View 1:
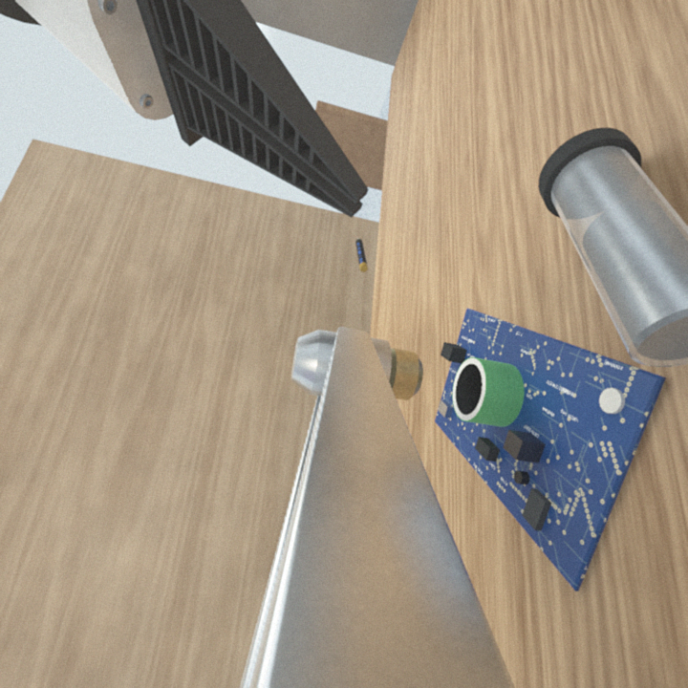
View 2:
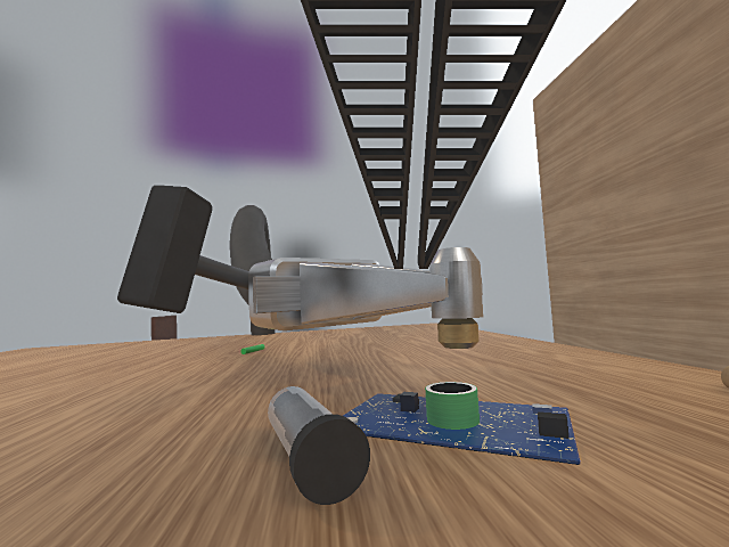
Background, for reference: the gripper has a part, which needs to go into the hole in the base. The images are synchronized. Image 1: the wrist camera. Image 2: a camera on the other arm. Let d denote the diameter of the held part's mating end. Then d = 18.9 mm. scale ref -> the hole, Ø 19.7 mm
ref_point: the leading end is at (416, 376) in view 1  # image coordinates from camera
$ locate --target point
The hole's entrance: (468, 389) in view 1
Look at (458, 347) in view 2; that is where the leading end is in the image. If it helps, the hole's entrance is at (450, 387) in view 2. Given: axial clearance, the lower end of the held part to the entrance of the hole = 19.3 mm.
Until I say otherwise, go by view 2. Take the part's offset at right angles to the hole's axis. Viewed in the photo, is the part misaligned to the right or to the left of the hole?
Right

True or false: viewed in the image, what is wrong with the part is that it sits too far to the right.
True

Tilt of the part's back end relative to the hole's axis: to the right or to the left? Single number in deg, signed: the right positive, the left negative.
1.1

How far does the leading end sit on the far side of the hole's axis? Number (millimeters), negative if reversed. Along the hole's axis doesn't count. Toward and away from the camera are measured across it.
-1.1

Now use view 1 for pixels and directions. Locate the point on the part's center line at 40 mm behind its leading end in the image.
(313, 361)

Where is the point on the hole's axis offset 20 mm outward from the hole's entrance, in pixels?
(418, 380)

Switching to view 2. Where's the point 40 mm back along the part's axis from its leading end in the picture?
(454, 263)

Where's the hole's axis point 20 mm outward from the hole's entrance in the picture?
(447, 345)

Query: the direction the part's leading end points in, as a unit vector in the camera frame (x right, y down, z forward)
[0.03, 1.00, -0.09]

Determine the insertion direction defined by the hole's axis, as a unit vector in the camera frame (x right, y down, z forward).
[0.05, 1.00, -0.08]

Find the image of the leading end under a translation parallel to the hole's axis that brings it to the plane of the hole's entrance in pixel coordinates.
(461, 388)

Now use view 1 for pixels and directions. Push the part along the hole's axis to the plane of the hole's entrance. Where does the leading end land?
(462, 384)
